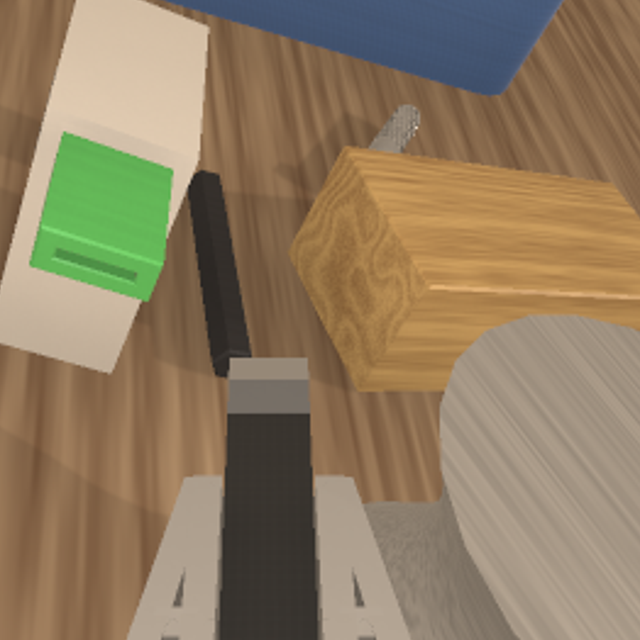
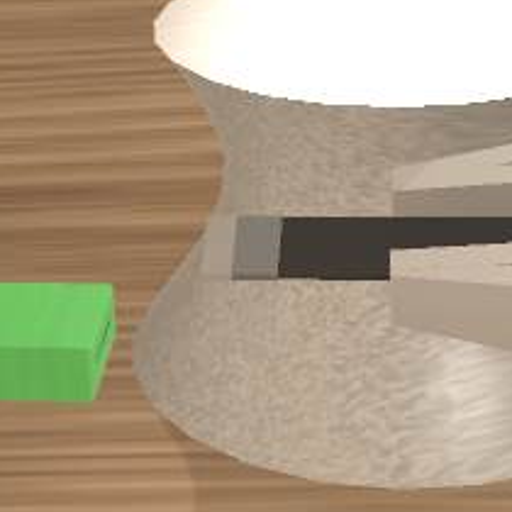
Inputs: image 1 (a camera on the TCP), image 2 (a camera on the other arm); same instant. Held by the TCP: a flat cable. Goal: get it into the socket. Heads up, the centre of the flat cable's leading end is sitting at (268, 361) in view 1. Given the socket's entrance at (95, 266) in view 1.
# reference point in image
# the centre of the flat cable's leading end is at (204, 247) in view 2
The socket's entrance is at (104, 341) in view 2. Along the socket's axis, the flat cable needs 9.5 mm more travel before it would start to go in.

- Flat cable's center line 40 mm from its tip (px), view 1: (268, 621)
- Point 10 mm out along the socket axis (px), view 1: (87, 317)
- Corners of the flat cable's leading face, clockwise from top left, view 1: (229, 358), (307, 358), (307, 364), (229, 364)
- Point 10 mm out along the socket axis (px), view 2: (186, 343)
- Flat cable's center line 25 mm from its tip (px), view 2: (395, 248)
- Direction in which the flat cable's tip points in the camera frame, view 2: [-0.99, 0.00, 0.16]
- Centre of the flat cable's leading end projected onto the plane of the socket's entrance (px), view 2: (133, 247)
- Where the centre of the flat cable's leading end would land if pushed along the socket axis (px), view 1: (268, 313)
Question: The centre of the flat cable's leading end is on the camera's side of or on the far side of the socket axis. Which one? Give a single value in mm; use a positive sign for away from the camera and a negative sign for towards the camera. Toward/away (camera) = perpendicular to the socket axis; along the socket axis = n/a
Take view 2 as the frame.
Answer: 21.0
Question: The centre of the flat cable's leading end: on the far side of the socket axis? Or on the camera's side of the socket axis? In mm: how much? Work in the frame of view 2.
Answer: Far side, 21.0 mm
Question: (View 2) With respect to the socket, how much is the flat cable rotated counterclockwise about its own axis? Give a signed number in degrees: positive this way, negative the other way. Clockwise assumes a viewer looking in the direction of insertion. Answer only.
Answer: 23
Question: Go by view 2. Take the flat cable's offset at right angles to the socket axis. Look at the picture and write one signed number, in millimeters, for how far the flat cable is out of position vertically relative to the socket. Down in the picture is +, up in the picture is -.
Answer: -12.0 mm
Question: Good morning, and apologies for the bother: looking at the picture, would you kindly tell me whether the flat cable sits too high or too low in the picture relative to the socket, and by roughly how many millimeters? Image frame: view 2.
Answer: Too high, by 12.0 mm
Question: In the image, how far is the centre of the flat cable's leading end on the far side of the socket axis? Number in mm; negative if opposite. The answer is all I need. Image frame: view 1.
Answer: 5.4
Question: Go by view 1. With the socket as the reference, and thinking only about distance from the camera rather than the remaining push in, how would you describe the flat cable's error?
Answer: Further from the camera than the target
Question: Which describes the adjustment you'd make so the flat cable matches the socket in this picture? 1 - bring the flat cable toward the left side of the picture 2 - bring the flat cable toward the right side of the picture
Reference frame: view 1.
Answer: 1
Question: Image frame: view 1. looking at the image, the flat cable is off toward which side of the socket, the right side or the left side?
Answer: the right side
